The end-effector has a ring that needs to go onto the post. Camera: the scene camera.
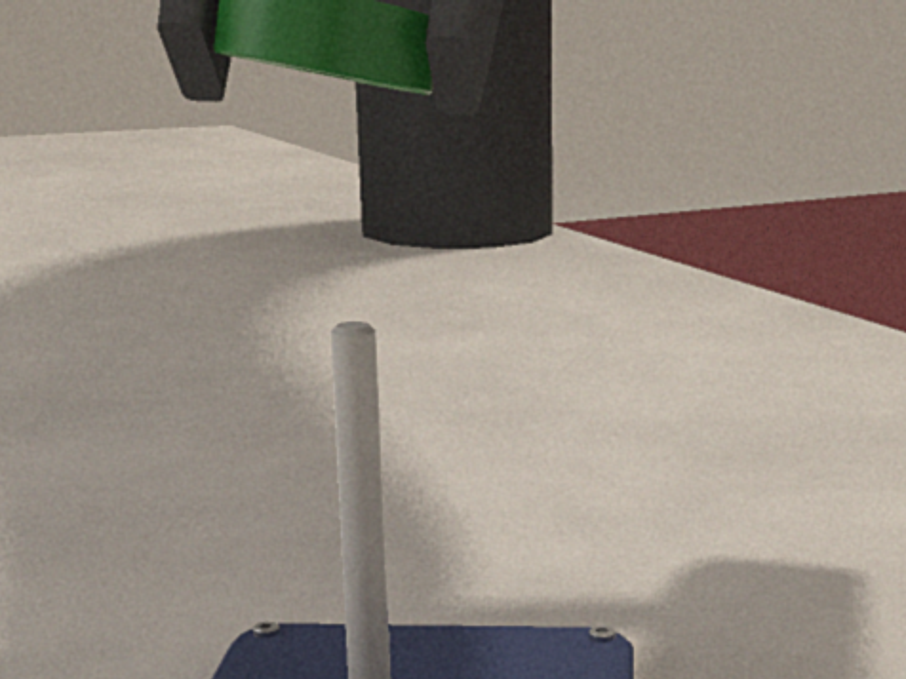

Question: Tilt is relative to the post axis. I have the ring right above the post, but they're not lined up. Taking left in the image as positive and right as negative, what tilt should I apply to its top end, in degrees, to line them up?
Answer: 11°
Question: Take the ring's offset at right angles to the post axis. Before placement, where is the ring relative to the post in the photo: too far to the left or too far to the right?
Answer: It's too far to the left.
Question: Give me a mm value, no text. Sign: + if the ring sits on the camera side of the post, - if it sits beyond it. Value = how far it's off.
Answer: 9.8
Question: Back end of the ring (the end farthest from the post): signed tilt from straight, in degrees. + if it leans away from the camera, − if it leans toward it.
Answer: 6°
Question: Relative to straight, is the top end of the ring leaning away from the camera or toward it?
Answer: It leans 6 degrees away from the camera.
